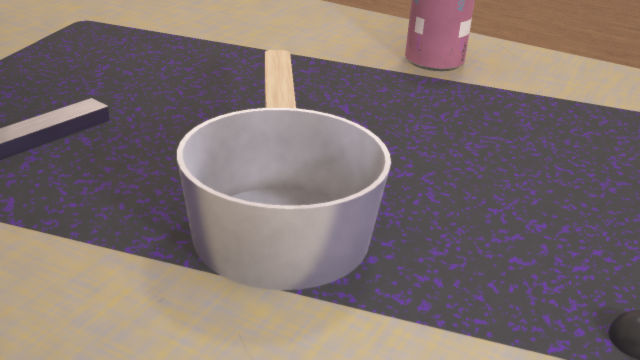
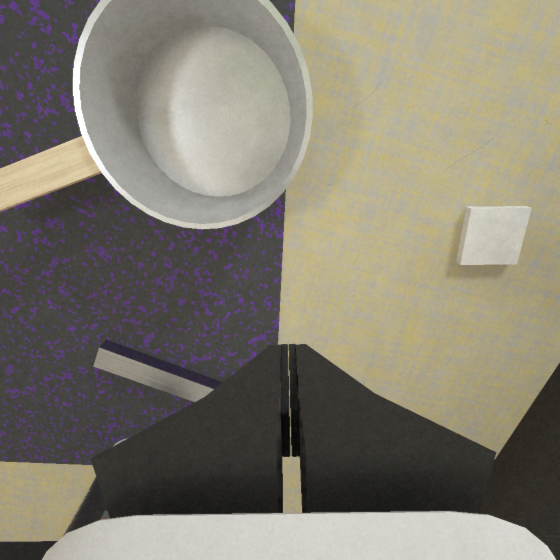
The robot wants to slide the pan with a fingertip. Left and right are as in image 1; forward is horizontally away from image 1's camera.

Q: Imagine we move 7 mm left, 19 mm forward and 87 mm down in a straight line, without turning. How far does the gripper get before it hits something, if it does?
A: All the way
